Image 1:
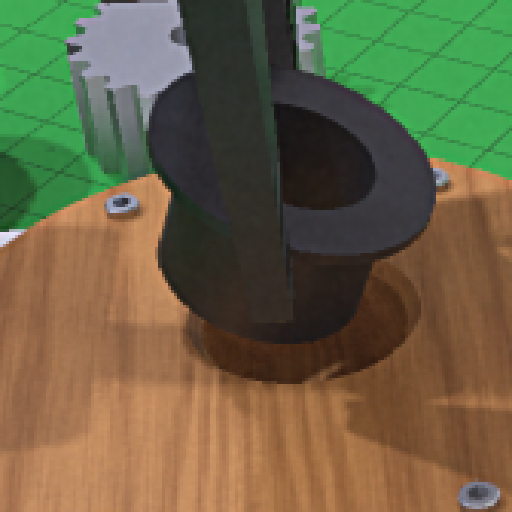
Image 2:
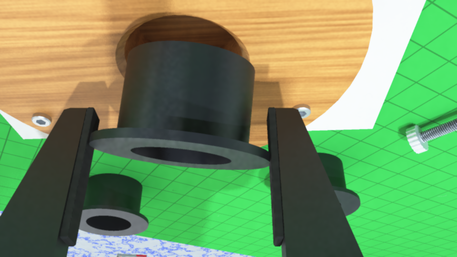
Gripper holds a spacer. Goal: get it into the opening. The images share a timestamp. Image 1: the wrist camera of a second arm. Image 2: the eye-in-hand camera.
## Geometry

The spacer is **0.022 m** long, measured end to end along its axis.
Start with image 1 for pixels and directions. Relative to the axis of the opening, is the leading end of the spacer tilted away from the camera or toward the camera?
away

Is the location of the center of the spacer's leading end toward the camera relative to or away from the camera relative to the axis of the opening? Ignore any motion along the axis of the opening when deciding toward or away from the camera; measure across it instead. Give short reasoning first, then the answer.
Image 1: leading end at x=260, y=272, opening at x=303, y=312
Image 2: leading end at x=192, y=67, opening at x=183, y=65
Let g be the gap along the axis, d the offset away from image 1's camera, and s the offset to the right in image 1
s ≈ -5.6 mm
In image 1 it looks 6.7 mm out along the axis: 0.82 g + 0.57 d + 0.01 s = 6.7
In image 2 it looks 2.1 mm across the axis (right is positive): 0.97 d + 0.25 s = 2.1
Solving: g = 5.7 mm, d = 3.6 mm
Answer: away

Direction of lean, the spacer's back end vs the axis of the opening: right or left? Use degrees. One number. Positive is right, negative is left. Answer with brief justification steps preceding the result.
Leading end at x=260, y=272
20 mm back along its center line: x=292, y=167
If it were straight, that would be at x=243, y=154
The difference has a component of 47.0 px right
At about 7.05 px/mm, that's 47.0 / 7.05 = 6.7 mm
Its back end leans asin(6.7 / 20) = 20° that way, so its leading end points left
Answer: +20

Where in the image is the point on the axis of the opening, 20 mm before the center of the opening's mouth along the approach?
x=288, y=198

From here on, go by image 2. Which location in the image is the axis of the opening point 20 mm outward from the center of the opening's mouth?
x=178, y=129

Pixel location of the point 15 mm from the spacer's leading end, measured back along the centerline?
x=185, y=126

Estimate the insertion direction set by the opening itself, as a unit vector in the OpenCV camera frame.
[0.00, -0.85, 0.53]

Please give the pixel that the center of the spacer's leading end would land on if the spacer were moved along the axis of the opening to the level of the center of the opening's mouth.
x=193, y=49

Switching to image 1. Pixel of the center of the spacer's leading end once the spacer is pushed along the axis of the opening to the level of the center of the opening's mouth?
x=264, y=303
